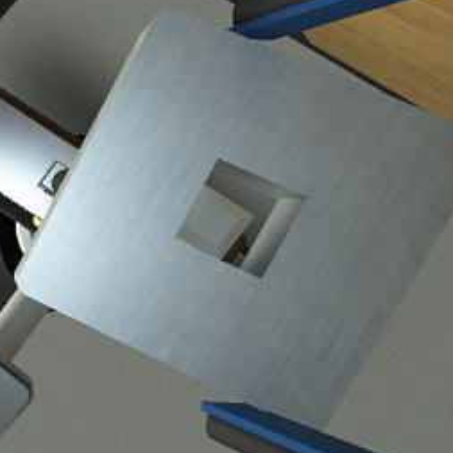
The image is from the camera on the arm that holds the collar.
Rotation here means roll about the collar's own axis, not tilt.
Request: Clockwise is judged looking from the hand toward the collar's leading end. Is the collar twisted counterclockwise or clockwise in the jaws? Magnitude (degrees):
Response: clockwise, 24 degrees
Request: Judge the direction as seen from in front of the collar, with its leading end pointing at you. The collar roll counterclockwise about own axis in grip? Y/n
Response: yes
